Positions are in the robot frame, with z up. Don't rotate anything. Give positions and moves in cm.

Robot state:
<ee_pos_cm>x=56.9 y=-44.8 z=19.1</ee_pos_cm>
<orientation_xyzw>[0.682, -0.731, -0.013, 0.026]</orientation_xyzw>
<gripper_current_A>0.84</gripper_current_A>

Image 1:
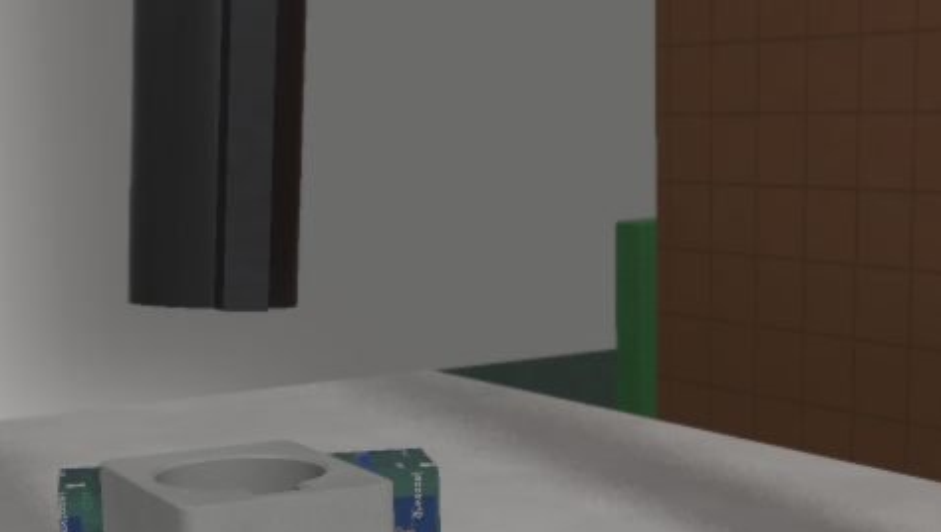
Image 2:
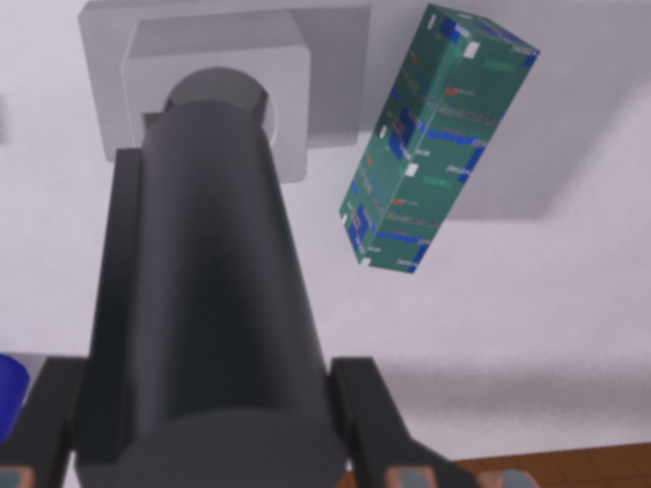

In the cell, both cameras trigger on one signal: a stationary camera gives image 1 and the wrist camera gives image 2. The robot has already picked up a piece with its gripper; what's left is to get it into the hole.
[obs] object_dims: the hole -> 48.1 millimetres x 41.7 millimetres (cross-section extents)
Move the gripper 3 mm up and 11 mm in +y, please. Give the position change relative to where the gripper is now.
x=0.0 y=1.1 z=0.3
